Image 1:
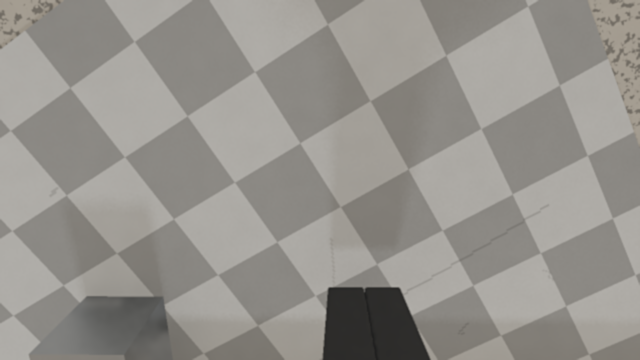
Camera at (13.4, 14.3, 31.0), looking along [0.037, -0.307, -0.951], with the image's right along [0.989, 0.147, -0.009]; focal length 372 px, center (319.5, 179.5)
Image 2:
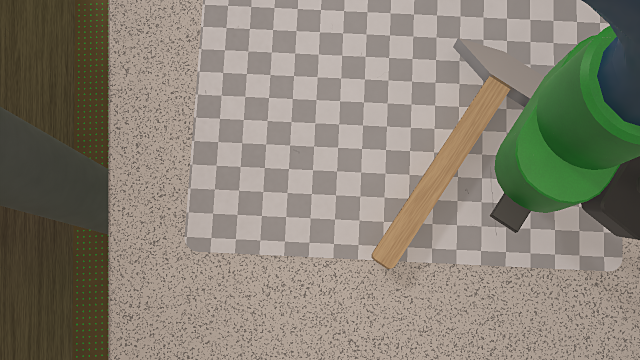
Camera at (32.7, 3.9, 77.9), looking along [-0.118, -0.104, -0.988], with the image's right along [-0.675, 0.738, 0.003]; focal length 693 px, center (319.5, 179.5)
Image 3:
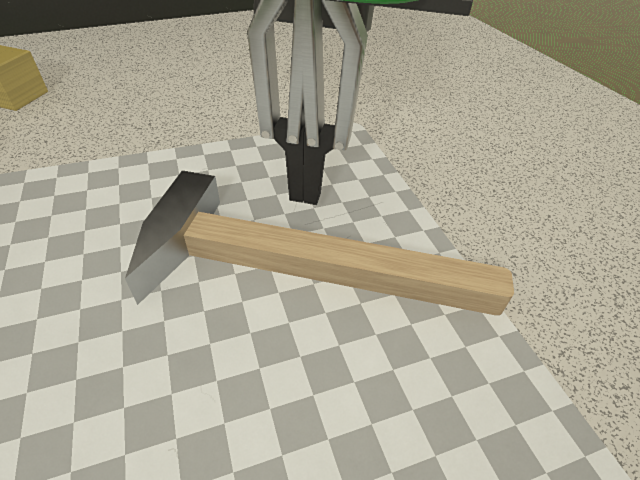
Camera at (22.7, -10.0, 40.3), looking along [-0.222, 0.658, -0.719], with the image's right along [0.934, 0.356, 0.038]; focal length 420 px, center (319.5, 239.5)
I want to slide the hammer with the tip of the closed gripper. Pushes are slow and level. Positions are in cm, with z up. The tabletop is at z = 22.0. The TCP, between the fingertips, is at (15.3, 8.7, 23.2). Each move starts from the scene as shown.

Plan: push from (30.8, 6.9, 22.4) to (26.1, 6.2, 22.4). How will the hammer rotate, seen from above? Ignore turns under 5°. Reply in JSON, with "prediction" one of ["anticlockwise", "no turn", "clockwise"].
{"prediction": "no turn"}

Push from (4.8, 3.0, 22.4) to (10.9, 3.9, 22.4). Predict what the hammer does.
It slides along with almost no turn.

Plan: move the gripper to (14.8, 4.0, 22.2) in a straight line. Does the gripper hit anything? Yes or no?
Yes

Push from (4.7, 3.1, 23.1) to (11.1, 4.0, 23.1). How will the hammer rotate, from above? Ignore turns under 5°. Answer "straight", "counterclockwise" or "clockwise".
straight

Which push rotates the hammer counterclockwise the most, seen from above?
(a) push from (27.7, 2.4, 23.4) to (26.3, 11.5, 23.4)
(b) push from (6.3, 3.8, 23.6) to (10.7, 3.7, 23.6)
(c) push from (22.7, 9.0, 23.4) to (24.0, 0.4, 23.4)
(a)

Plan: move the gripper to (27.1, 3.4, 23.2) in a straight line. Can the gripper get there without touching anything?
No.

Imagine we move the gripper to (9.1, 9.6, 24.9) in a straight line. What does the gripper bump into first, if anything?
Nothing

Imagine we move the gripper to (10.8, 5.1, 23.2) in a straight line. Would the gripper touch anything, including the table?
Yes.

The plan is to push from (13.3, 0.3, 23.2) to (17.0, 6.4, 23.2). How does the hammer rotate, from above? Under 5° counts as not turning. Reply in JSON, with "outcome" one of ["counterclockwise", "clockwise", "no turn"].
{"outcome": "counterclockwise"}

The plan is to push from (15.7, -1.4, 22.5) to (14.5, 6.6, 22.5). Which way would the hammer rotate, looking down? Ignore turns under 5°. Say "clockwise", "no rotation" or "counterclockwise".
counterclockwise
